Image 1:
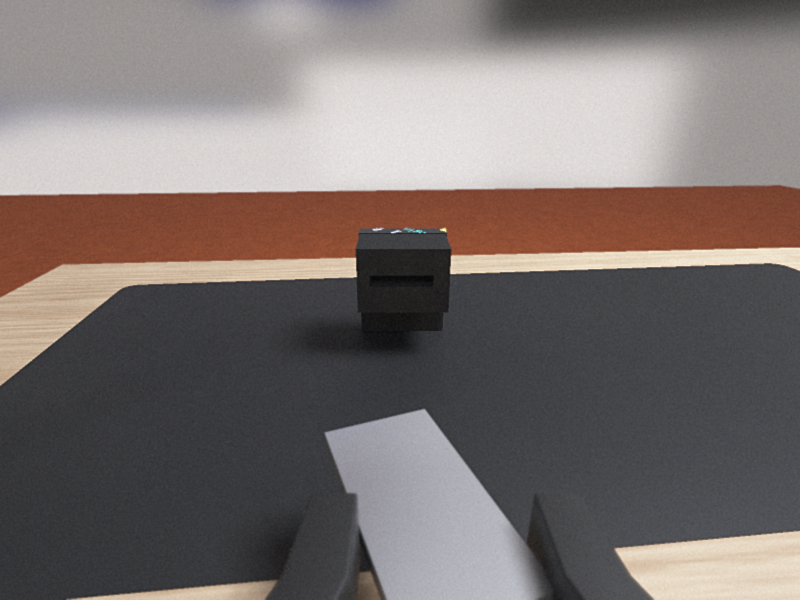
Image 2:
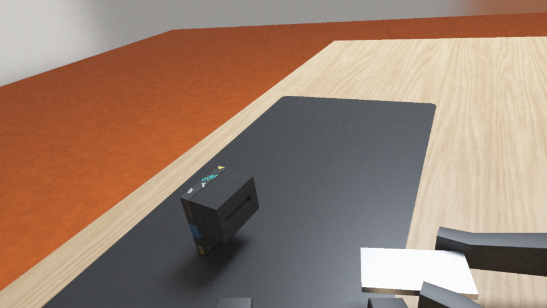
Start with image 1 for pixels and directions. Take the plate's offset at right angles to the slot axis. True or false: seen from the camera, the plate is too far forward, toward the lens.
False

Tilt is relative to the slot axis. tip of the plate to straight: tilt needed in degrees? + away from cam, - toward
-2°

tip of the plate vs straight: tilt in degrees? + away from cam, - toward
+2°

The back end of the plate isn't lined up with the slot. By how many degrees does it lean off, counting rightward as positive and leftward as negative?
+21°

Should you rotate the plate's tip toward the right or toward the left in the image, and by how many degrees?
Toward the right, 21°

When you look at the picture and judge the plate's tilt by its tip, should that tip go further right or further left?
The tip should go further right.

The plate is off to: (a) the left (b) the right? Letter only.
a

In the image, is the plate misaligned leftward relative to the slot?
Yes

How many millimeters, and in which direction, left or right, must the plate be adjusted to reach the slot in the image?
7.7 mm, right
